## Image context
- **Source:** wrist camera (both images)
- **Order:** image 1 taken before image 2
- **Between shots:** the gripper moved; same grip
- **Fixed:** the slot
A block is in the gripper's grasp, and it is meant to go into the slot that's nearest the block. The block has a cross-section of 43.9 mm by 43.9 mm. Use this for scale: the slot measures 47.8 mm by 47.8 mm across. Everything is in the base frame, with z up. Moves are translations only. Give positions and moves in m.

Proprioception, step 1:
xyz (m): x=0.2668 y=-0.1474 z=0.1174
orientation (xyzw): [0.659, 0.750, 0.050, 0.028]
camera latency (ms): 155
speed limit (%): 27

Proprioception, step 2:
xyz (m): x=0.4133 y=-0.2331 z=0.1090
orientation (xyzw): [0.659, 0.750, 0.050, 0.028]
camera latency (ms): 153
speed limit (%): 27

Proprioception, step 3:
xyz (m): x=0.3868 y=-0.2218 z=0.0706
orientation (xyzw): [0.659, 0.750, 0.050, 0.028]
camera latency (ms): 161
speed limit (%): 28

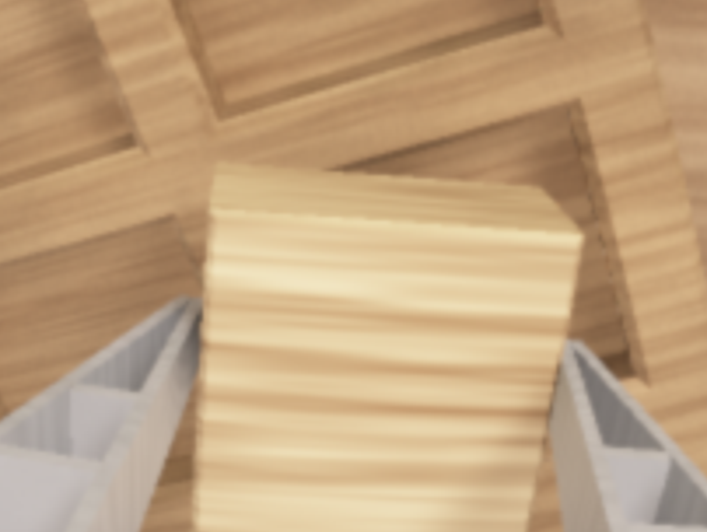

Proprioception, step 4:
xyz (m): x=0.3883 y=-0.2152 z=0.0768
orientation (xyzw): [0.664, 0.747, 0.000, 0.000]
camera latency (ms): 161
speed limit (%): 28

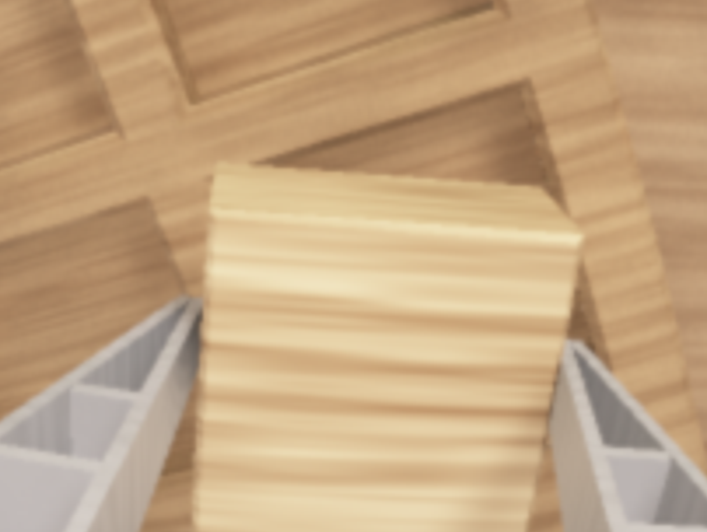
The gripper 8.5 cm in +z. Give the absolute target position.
x=0.3883 y=-0.2152 z=0.1618

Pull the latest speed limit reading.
28%

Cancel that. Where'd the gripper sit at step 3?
x=0.3868 y=-0.2218 z=0.0706
